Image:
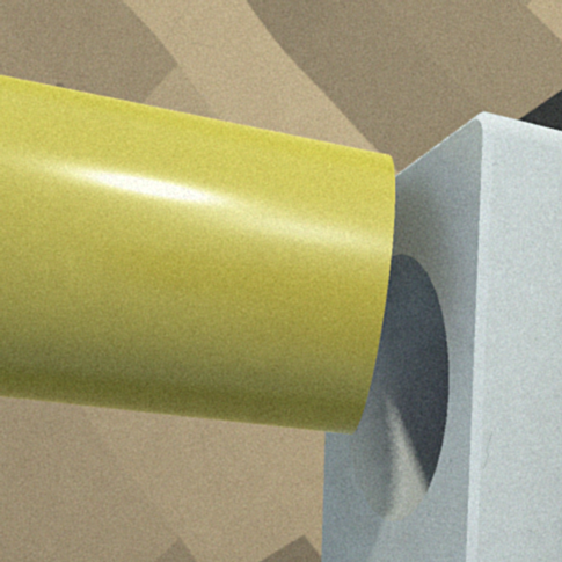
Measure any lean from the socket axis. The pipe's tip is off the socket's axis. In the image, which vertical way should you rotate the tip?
Up
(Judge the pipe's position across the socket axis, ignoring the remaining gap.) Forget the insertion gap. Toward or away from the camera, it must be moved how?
Away from the camera
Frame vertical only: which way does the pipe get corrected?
Toward the bottom
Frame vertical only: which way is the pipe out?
Toward the top
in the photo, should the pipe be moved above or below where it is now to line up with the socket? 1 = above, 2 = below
2
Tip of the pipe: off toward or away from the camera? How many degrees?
Toward, 13.0°
